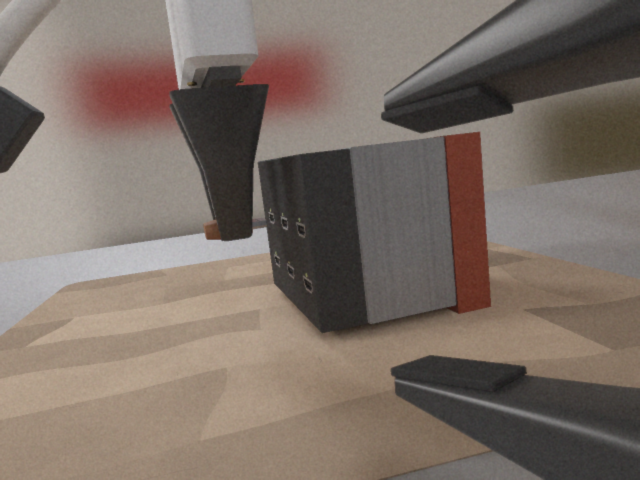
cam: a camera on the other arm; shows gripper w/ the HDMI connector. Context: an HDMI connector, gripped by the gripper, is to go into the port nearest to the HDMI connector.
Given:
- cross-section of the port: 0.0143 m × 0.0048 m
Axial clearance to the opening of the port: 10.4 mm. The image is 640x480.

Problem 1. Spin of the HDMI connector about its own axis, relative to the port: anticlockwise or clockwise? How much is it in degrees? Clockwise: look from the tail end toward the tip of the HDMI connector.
Clockwise, 1°
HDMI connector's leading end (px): (264, 222)
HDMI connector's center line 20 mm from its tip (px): (231, 227)
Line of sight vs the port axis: 78°
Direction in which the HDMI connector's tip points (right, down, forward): [0.95, -0.16, 0.27]
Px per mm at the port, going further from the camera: 0.4
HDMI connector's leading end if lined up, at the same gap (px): (267, 225)
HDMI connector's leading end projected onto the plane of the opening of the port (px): (282, 219)
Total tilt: 0°
